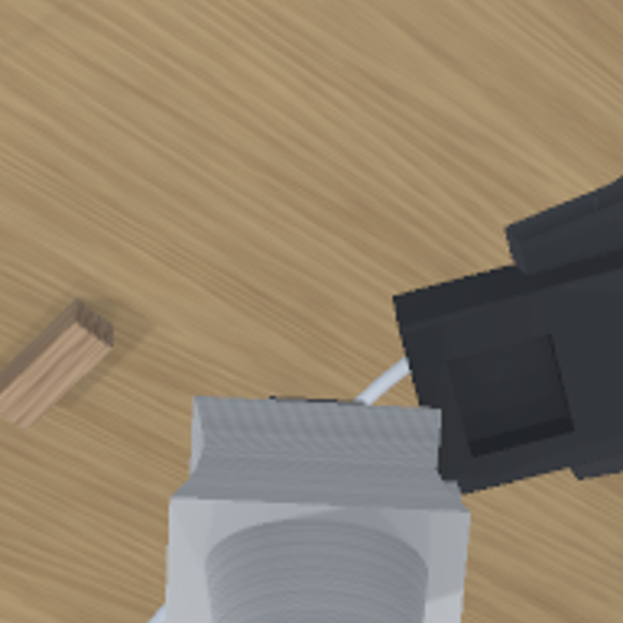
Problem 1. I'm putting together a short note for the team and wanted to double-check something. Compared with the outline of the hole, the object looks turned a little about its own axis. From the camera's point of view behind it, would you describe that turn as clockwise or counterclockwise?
Clockwise
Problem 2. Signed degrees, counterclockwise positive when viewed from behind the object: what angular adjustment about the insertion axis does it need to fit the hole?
+19
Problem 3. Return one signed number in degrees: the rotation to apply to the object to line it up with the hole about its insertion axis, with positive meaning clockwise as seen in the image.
-19
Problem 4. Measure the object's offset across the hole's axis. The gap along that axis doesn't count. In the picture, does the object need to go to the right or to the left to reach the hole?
It needs to go to the right.
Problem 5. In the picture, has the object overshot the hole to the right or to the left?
It has overshot to the left.
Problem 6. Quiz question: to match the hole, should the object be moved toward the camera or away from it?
Toward it
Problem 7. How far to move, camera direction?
0.8 mm toward the camera.
